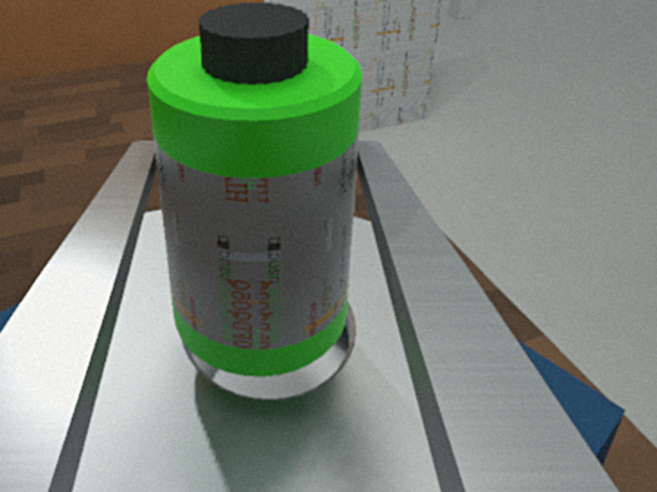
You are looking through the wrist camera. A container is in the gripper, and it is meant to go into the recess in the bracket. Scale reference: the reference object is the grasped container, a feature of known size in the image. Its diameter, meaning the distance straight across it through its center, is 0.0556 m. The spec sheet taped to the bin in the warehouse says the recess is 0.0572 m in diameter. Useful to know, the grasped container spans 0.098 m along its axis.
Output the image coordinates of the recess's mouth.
[268, 320]

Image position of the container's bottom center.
[259, 306]

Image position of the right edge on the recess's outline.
[349, 320]

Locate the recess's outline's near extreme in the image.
[268, 393]

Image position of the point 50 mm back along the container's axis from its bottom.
[257, 176]

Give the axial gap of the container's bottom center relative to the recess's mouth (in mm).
16.4 mm

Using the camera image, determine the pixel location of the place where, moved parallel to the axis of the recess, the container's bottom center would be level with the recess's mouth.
[259, 342]

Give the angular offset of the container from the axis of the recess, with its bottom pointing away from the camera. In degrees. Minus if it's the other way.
-0.1

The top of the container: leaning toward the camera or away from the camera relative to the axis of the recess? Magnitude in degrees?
away, 0.1°

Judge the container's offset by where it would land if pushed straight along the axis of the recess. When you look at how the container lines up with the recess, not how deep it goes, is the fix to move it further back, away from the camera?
Yes

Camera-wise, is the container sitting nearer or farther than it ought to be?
nearer

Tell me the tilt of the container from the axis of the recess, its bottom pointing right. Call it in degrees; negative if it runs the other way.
0.9

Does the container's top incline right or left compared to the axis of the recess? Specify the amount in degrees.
left, 0.9°
